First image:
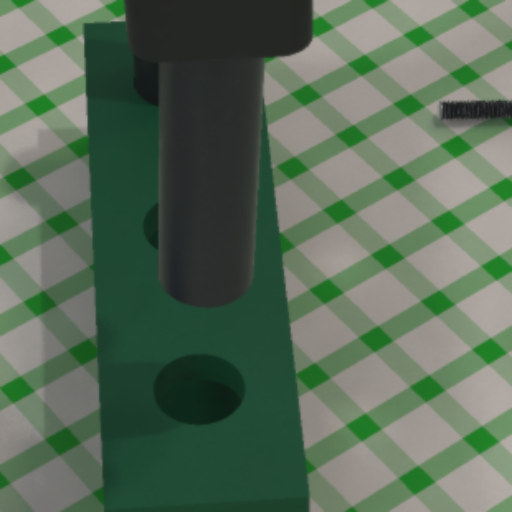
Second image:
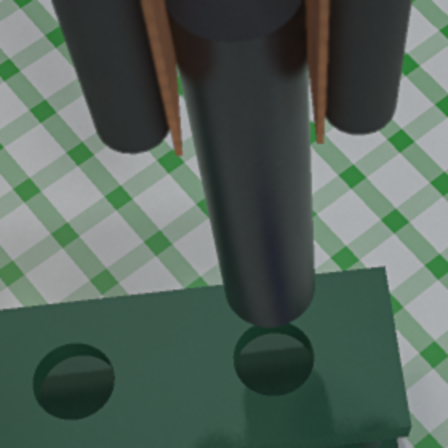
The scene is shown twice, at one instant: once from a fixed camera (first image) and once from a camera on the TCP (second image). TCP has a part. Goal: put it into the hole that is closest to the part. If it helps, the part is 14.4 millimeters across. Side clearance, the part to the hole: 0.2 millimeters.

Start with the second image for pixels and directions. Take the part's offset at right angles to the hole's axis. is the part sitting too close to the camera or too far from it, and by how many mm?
too far from the camera, 1.5 mm

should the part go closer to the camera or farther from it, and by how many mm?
closer to the camera, 1.5 mm

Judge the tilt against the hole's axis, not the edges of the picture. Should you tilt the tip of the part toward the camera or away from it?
away

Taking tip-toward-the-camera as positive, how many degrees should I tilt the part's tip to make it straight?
-2 degrees

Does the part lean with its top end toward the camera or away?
away
